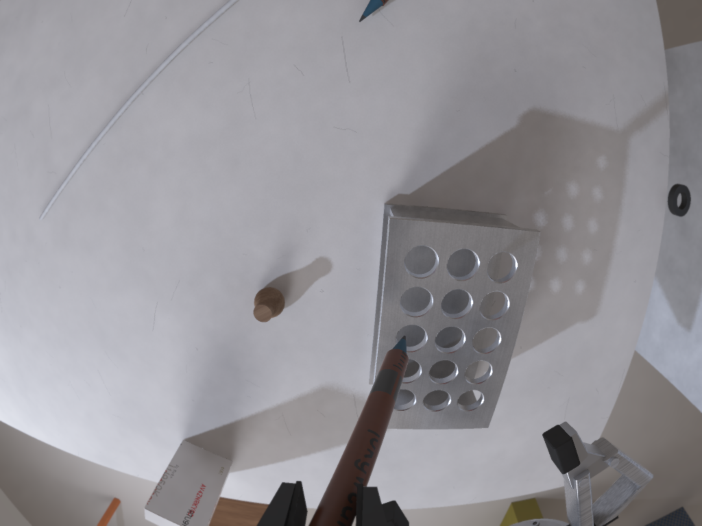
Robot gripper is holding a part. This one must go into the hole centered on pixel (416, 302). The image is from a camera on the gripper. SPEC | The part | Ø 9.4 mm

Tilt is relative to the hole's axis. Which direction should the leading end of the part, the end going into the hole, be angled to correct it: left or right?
left

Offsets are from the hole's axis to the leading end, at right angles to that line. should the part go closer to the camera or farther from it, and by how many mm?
closer to the camera, 4.7 mm

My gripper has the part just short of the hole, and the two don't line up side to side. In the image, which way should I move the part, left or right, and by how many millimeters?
Right, 9.1 mm

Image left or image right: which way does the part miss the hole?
Image left

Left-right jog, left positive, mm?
-9.1 mm
